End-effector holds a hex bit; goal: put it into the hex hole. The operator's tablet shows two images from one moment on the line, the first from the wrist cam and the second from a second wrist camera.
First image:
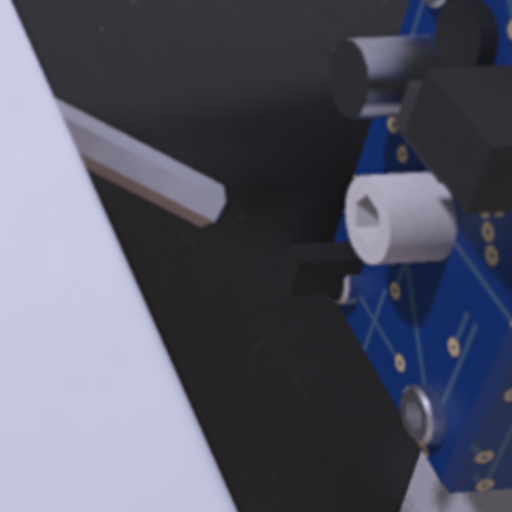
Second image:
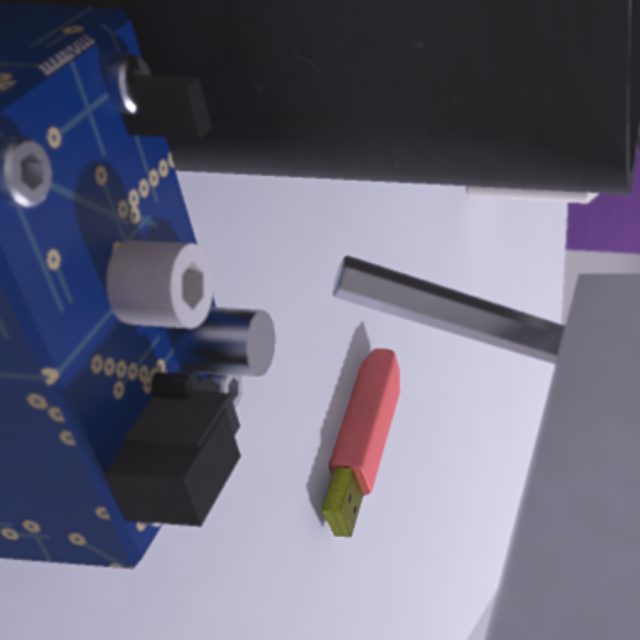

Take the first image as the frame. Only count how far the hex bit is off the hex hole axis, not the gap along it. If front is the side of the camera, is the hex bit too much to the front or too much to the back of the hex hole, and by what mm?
Too much to the back, 2.5 mm.

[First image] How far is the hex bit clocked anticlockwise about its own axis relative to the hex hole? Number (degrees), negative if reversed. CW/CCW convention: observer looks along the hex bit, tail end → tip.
-3

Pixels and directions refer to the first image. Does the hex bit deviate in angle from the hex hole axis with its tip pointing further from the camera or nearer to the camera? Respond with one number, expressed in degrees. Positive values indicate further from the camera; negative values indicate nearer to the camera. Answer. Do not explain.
10

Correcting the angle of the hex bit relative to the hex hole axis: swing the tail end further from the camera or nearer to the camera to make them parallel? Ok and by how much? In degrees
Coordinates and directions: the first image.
10 degrees further

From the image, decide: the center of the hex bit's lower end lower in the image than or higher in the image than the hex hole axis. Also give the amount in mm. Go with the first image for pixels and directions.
2.0 mm higher

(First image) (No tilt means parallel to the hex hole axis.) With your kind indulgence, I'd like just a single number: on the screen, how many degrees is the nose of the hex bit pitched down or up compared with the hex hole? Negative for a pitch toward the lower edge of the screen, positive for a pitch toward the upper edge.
-28°

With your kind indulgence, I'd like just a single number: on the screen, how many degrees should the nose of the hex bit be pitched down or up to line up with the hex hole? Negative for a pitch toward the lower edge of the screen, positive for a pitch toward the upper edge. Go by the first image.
+28°
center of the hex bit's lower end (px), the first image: (214, 207)
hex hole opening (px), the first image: (367, 219)
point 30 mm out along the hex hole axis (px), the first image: (70, 236)
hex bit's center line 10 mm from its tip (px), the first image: (129, 163)
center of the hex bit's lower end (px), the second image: (338, 275)
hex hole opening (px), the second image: (192, 286)
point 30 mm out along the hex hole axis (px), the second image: (477, 303)
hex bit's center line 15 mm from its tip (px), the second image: (471, 317)
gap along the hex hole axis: 14.4 mm
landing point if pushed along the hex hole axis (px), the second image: (205, 267)
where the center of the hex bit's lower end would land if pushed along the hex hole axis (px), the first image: (352, 200)
